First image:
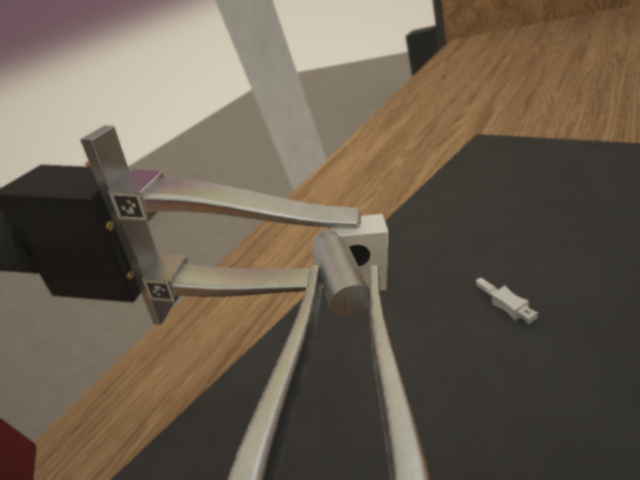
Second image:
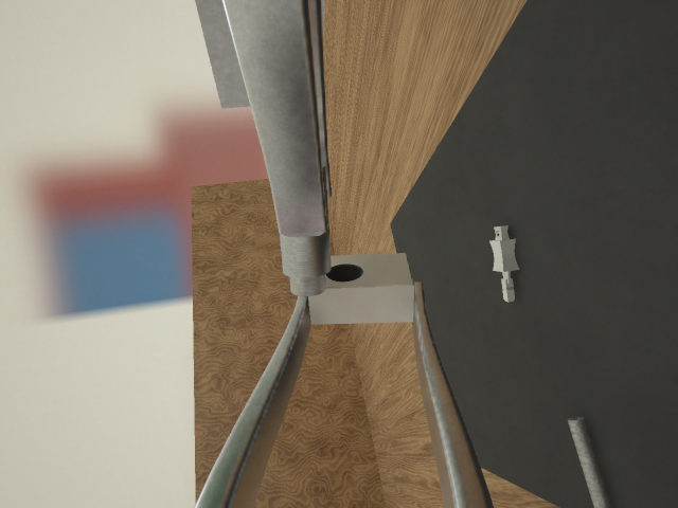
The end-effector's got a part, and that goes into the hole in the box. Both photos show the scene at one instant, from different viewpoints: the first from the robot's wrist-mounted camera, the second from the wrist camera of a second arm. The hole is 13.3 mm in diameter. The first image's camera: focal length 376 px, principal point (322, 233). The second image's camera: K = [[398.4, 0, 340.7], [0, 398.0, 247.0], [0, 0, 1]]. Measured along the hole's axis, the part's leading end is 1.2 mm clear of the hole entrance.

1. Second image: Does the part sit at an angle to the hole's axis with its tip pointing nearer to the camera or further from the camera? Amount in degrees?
nearer, 10°

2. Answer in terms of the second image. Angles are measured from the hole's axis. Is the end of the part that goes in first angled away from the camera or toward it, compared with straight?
toward

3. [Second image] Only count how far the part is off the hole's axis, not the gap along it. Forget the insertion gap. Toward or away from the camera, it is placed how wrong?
Too much toward the camera

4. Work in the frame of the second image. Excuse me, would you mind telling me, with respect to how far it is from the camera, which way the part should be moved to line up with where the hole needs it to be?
Farther from the camera

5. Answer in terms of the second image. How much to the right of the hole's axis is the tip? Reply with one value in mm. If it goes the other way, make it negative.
-13.7

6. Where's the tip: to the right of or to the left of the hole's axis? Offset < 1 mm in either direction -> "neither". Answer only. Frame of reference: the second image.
left
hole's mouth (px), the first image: (356, 256)
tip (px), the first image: (326, 240)
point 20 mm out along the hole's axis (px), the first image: (361, 283)
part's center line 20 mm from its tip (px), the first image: (336, 266)
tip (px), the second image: (308, 290)
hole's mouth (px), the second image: (344, 272)
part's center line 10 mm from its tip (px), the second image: (306, 263)
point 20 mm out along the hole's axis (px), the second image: (341, 224)
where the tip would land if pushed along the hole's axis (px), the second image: (309, 292)
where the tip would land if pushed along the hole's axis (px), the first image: (325, 239)
